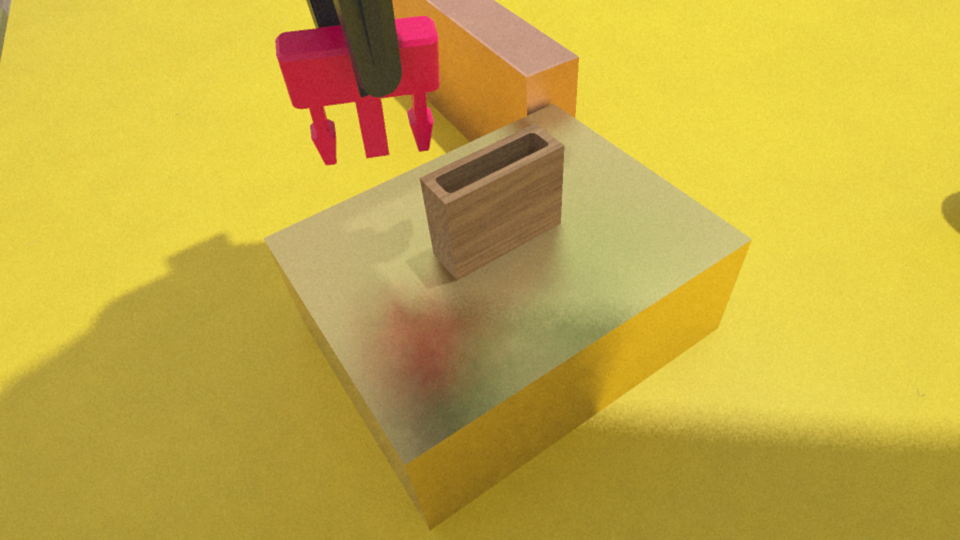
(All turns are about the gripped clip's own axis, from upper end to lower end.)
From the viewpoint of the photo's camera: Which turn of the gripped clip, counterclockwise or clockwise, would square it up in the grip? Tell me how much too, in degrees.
Counterclockwise, 22°

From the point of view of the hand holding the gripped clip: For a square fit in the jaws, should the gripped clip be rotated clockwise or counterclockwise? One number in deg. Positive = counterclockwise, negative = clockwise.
22

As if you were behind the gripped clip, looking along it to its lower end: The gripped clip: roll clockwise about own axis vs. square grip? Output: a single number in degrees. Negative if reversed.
22

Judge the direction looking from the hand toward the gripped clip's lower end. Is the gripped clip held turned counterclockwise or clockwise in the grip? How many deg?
Clockwise, 22°
